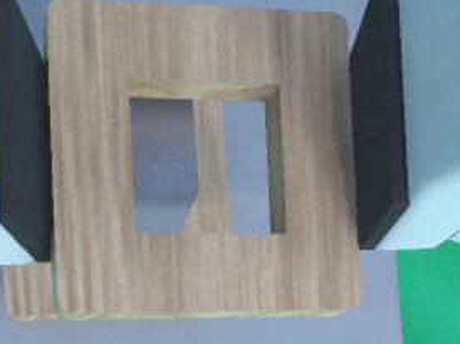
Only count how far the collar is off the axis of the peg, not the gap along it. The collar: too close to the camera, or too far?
Too close

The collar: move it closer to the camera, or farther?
Farther

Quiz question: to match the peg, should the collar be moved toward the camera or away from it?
Away from it

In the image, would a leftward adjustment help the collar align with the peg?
Yes

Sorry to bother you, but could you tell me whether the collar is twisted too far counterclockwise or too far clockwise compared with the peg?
Clockwise

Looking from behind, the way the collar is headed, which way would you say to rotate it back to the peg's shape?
Counterclockwise.

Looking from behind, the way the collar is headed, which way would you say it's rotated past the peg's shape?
Clockwise.

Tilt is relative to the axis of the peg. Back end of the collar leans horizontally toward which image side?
Right

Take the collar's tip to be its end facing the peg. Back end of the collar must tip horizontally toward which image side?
Left
